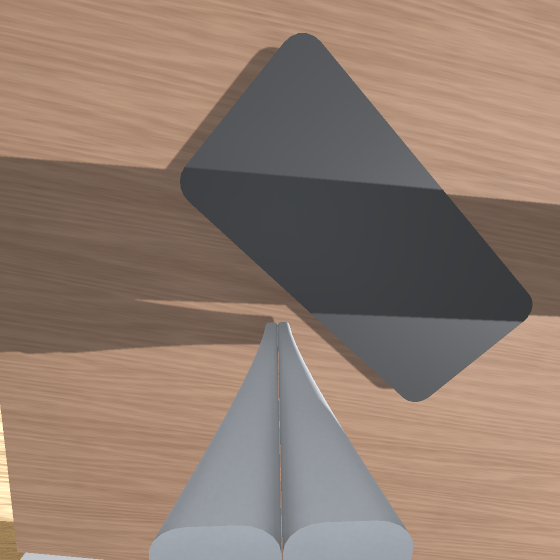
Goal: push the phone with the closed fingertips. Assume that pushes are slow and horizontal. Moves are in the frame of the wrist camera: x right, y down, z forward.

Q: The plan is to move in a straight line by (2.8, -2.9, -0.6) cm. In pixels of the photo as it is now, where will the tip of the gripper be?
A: (337, 276)

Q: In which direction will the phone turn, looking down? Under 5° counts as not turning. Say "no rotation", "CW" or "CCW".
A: no rotation
